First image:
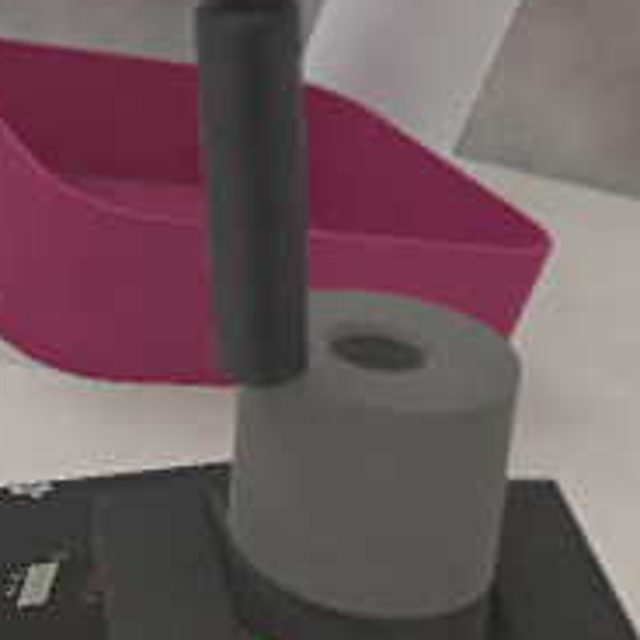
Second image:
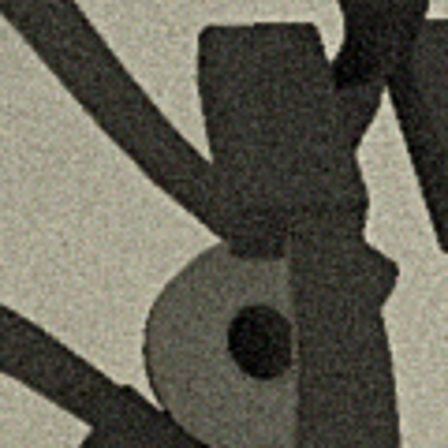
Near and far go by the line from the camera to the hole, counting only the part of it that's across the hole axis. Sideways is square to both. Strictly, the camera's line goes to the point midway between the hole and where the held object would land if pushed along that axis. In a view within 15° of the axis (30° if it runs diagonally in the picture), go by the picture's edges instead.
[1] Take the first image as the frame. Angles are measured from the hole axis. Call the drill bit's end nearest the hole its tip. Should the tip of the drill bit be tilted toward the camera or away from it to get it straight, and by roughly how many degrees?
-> Toward the camera, 8°

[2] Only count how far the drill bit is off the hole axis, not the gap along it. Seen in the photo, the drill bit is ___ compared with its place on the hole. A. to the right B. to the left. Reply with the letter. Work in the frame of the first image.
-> B

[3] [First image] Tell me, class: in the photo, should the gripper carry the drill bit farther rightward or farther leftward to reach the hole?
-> It should carry it farther rightward.

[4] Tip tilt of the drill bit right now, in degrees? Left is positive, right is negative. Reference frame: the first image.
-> -5°

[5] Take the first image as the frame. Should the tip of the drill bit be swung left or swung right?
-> It should be swung left.

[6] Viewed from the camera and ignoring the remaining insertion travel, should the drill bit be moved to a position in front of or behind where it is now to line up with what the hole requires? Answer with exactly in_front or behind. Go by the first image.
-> behind
